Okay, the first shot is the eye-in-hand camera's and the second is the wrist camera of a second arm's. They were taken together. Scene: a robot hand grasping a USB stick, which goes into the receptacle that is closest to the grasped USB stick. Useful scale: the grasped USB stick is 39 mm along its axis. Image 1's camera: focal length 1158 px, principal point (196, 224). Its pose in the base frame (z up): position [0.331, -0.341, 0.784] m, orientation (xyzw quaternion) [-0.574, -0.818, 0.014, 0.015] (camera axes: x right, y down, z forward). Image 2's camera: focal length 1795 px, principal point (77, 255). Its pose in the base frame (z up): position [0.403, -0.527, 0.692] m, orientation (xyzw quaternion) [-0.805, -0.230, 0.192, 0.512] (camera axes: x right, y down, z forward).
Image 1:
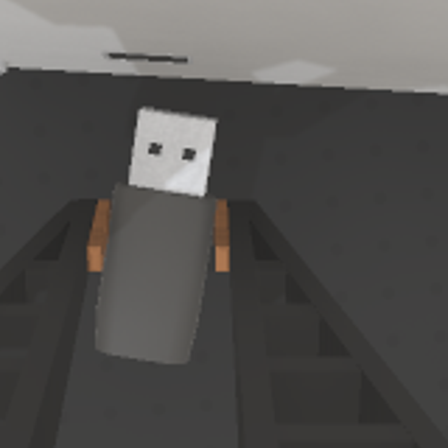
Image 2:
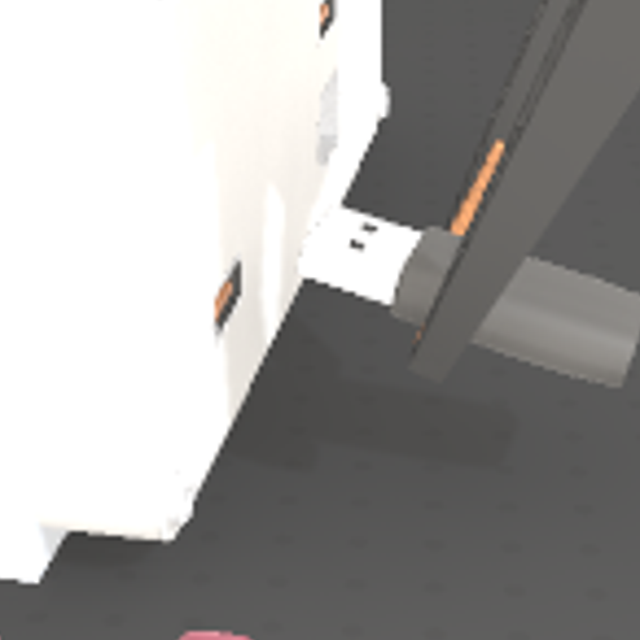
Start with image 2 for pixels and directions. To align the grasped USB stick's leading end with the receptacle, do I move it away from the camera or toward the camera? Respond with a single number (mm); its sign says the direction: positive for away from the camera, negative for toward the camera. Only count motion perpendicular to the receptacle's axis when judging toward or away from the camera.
-2
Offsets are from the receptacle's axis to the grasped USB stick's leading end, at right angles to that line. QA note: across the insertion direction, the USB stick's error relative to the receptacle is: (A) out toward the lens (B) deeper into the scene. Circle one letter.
B
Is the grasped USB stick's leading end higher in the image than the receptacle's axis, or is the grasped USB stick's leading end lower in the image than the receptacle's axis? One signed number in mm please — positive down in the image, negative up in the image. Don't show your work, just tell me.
-8
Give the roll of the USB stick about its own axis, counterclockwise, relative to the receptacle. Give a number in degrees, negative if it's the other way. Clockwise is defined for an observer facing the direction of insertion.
1
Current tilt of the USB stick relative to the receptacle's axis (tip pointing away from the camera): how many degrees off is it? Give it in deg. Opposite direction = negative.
-1
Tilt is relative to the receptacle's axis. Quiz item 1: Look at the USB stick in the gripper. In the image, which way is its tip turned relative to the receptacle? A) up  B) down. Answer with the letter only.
A
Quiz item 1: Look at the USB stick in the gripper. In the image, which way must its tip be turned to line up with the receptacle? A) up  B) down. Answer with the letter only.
B
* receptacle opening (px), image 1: (148, 57)
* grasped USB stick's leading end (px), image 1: (178, 113)
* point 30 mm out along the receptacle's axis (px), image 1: (136, 244)
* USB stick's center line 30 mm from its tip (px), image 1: (149, 299)
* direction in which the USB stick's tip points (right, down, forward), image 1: [0.16, -0.97, -0.19]
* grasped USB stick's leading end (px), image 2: (314, 238)
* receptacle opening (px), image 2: (228, 297)
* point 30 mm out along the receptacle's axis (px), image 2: (480, 315)
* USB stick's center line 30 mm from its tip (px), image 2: (558, 318)
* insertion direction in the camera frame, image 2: [-0.95, -0.06, 0.31]
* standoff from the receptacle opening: 10 mm
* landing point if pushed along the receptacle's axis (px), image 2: (237, 233)
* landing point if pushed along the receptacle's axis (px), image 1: (182, 52)
